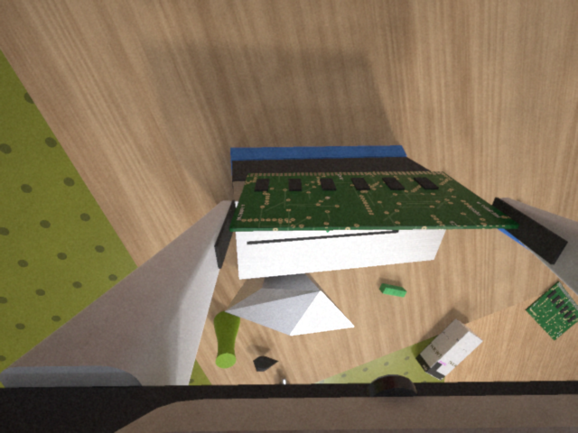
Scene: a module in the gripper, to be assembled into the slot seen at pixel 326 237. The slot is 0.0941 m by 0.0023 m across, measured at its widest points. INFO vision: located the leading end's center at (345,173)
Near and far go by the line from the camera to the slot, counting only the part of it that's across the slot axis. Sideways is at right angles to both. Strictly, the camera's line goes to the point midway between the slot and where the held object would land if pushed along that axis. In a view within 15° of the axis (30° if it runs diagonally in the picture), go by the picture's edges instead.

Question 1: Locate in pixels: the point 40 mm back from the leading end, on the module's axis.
(366,213)
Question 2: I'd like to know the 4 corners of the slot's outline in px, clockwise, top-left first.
(249,241), (396,230), (395,233), (250,244)
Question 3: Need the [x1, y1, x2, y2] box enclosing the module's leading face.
[253, 171, 437, 176]
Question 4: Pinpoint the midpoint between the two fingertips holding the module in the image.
(363,208)
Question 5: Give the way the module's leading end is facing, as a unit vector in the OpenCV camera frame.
[-0.01, -0.49, 0.87]
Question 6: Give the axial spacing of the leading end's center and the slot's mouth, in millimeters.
9.5 mm
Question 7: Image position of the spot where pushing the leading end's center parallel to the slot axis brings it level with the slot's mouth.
(338,166)
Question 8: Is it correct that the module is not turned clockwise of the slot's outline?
Yes
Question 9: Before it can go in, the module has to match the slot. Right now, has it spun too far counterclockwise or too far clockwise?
counterclockwise
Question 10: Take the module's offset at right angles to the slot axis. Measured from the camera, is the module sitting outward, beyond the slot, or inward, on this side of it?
Inward
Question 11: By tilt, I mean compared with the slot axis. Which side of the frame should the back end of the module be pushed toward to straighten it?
Right
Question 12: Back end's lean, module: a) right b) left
b
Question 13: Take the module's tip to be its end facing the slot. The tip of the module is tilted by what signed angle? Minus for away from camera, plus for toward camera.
-7°
